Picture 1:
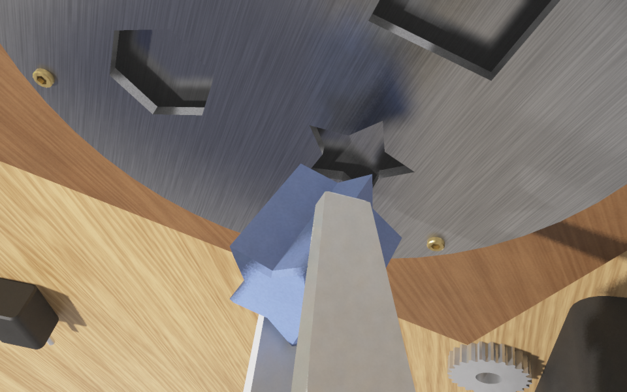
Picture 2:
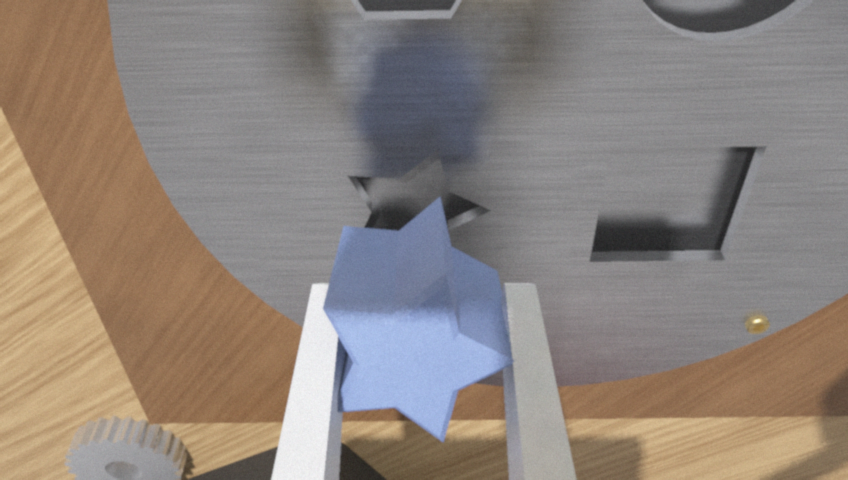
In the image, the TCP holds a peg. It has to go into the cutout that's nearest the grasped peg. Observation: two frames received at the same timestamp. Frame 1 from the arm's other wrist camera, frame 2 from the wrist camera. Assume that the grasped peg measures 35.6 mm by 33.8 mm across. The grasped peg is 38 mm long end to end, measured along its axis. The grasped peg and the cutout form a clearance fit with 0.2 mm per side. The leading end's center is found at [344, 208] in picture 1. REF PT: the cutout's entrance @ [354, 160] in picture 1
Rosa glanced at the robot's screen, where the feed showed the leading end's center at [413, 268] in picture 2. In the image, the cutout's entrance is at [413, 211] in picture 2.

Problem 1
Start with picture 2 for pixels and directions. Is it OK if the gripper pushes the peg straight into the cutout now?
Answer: Not yet. Swing the peg's rear end 17° away from the viewer, pivoting on its leading end. Then guide it straight in.
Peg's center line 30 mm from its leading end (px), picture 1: [295, 280]
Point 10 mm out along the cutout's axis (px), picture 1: [350, 183]
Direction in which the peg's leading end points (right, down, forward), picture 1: [0.46, -0.59, 0.67]
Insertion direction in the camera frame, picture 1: [0.20, -0.74, 0.65]
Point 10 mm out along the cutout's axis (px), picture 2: [413, 238]
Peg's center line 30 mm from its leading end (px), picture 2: [412, 340]
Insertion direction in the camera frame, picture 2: [0.00, -0.66, 0.75]
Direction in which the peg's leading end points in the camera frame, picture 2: [0.00, -0.41, 0.91]
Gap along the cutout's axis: 21 mm
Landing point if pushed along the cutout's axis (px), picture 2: [414, 211]
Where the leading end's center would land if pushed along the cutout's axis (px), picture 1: [354, 160]
